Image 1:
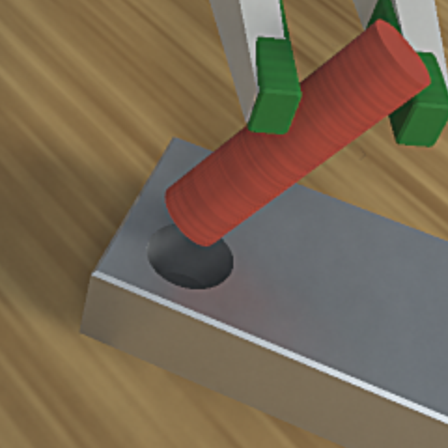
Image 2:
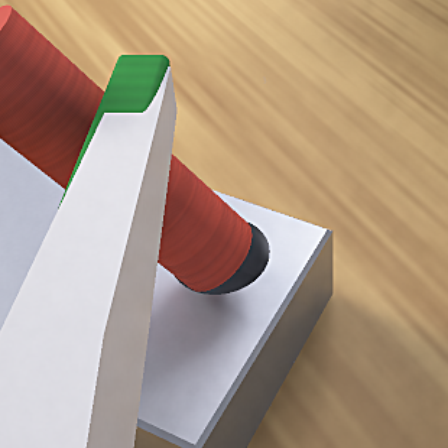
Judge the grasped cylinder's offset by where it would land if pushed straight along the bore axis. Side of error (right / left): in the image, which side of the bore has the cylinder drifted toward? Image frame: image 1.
Left
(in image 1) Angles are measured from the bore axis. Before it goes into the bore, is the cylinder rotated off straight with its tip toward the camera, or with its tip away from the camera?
It's rotated with its tip toward the camera.
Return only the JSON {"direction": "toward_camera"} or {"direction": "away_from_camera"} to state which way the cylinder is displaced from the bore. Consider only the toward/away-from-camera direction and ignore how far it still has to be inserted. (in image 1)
{"direction": "away_from_camera"}
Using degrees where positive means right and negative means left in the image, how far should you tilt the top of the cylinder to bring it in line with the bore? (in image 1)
-32°
